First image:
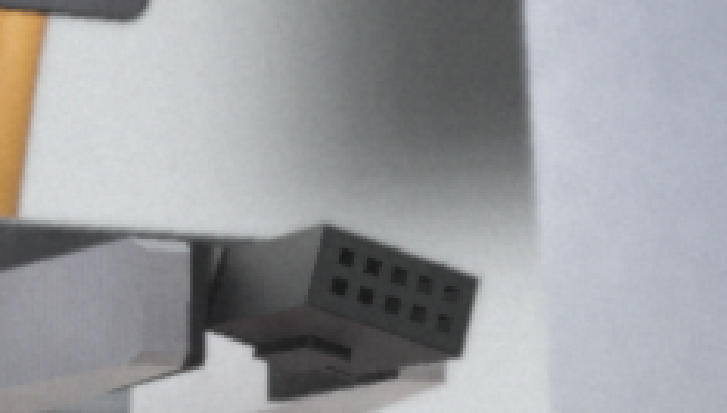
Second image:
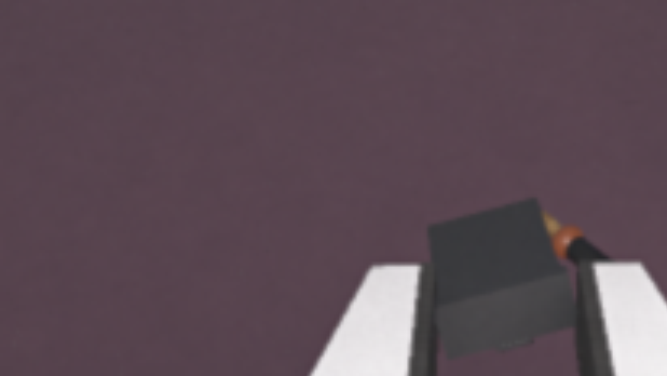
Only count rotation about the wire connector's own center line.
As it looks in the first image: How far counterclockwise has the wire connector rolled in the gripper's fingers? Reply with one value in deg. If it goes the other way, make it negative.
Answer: -13

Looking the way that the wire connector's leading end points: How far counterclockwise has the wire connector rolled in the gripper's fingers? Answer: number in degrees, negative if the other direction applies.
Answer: +13

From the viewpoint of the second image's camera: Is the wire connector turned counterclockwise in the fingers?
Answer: yes
